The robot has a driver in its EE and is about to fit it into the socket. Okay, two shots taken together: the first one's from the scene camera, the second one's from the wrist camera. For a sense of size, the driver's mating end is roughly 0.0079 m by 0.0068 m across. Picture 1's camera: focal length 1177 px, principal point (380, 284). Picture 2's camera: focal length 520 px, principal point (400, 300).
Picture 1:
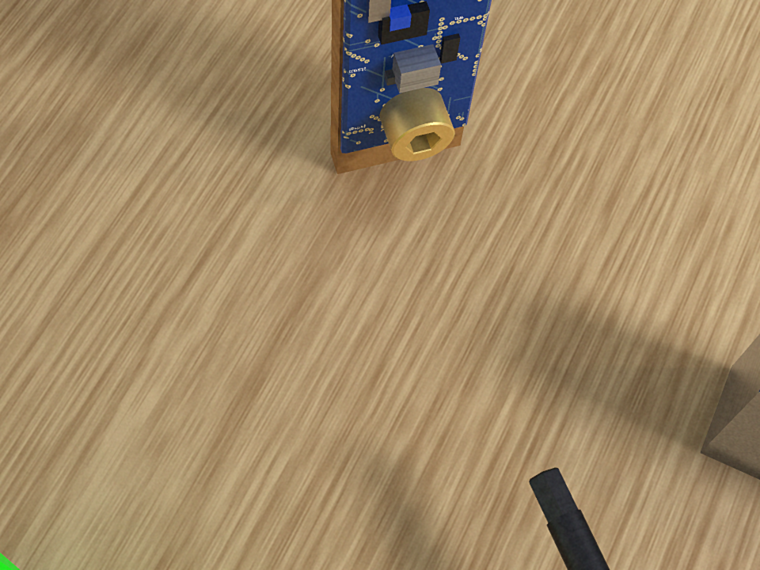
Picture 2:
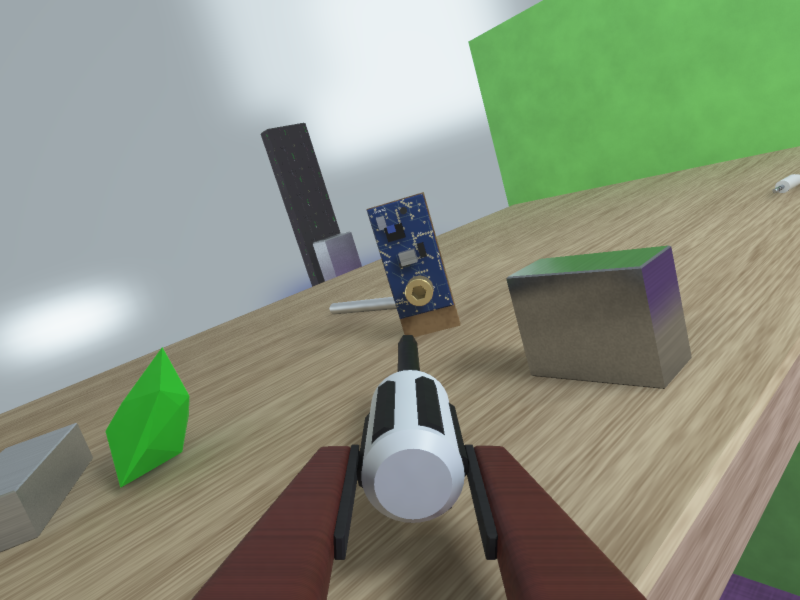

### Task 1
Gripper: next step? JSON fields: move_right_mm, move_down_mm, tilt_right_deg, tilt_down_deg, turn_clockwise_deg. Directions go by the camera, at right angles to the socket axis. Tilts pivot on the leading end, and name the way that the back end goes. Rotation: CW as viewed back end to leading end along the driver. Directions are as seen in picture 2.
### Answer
{"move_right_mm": -0.5, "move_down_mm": -1.4, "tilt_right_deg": -5, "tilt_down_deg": 2, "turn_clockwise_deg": -16}
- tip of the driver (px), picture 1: (543, 474)
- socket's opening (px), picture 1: (423, 143)
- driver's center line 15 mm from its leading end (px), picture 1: (574, 539)
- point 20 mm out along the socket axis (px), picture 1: (449, 213)
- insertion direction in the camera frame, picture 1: [-0.29, -0.87, 0.40]
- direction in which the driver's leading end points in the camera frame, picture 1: [-0.38, -0.84, 0.39]
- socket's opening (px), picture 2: (418, 292)
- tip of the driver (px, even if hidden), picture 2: (407, 342)
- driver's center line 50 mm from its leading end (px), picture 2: (409, 387)
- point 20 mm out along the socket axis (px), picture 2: (416, 301)
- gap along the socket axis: 84.8 mm
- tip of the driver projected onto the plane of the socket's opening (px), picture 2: (419, 295)
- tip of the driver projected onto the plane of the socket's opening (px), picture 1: (423, 146)
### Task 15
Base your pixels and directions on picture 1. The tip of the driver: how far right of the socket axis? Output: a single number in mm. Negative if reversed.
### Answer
-0.3
